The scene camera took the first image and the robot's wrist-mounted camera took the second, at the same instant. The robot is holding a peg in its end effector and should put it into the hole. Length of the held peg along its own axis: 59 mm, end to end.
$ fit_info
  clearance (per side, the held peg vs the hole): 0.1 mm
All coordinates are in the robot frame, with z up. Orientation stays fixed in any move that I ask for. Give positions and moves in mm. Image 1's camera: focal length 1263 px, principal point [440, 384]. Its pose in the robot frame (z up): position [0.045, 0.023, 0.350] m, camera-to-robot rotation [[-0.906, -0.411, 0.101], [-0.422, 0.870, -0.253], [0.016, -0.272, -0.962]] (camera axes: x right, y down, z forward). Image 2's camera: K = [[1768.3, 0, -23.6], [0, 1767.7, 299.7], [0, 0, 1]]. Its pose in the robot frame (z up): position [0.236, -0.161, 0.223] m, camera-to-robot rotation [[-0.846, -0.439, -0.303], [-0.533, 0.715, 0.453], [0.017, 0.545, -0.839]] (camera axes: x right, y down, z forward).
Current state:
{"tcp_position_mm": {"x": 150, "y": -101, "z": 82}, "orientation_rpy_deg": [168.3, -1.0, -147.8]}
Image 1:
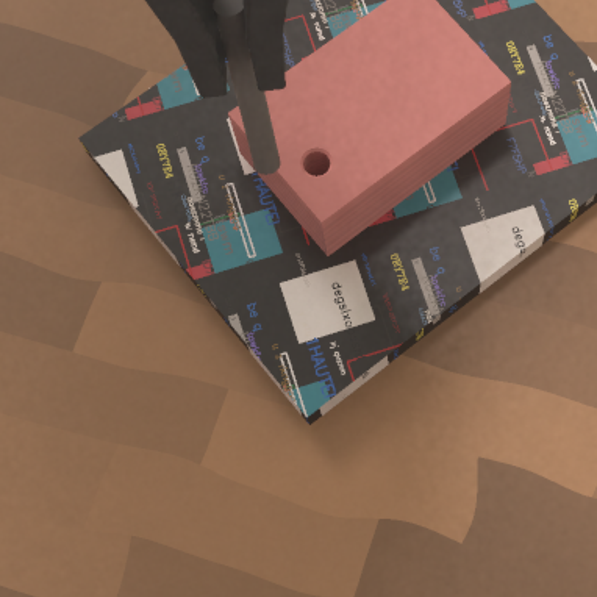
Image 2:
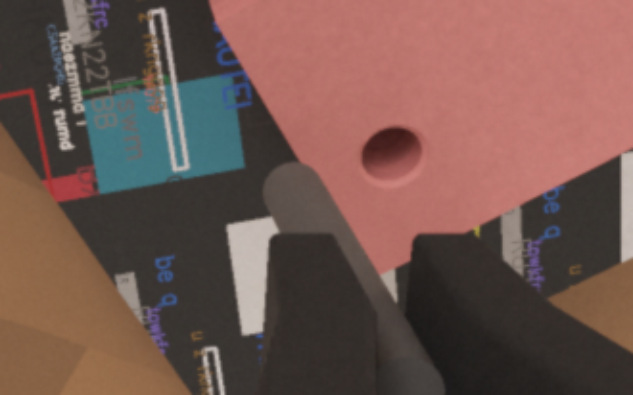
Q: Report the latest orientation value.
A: [168.3, -1.0, -147.8]
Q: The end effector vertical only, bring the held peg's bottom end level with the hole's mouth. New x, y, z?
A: {"x": 150, "y": -101, "z": 76}
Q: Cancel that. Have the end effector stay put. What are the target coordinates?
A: {"x": 150, "y": -101, "z": 82}
